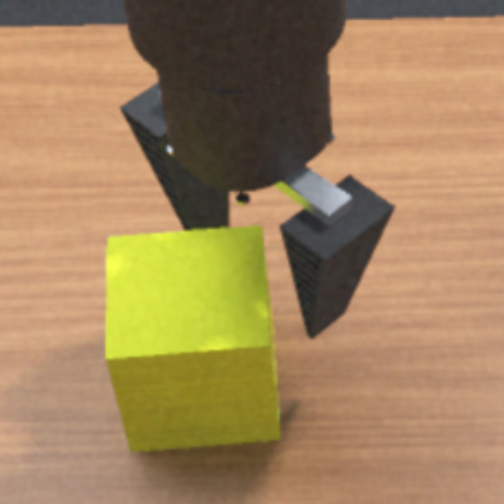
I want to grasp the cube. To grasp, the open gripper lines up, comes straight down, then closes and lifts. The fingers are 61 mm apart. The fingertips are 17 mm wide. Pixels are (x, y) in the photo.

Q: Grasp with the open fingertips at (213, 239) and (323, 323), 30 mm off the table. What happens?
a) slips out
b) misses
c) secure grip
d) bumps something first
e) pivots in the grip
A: a
